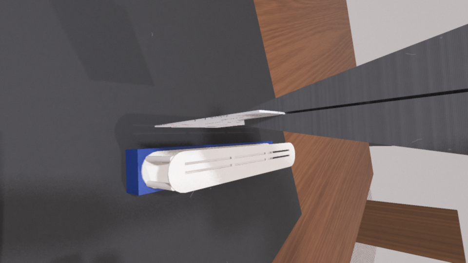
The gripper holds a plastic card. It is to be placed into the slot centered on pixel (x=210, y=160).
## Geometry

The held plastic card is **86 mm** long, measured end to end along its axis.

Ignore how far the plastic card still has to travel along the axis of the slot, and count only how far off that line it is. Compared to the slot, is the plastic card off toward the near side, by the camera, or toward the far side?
Toward the near side, 31.2 mm.
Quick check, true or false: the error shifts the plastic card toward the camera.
True
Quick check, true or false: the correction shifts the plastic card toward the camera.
False
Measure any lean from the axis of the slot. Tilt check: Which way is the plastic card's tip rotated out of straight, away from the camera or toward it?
The tip is rotated 5.2° away from the camera.
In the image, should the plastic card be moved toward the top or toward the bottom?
Bottom
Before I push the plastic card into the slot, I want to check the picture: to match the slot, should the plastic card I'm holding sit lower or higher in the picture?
lower
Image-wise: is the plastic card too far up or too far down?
Too far up
